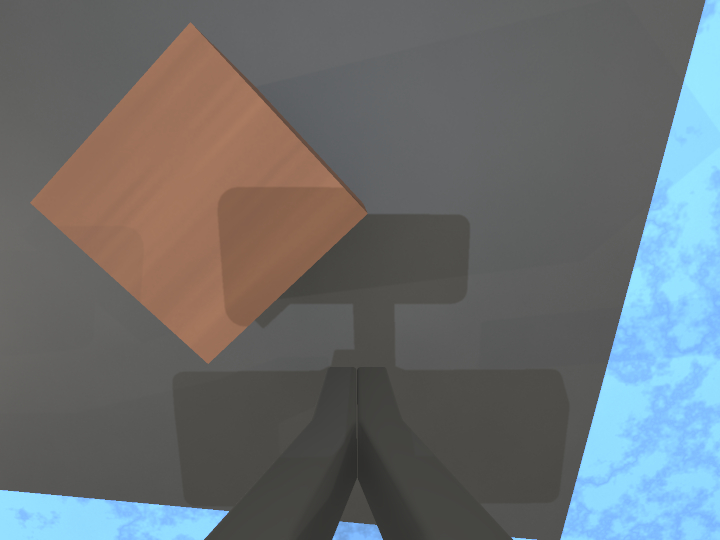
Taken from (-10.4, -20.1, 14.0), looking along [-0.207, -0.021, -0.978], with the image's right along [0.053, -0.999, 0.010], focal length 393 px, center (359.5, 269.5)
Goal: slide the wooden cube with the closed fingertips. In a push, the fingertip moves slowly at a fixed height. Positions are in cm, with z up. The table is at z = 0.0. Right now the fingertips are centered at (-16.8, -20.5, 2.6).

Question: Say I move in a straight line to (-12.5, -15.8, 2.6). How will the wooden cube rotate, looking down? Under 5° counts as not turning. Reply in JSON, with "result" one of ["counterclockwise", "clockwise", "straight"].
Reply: {"result": "clockwise"}

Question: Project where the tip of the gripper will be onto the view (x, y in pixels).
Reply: (205, 254)
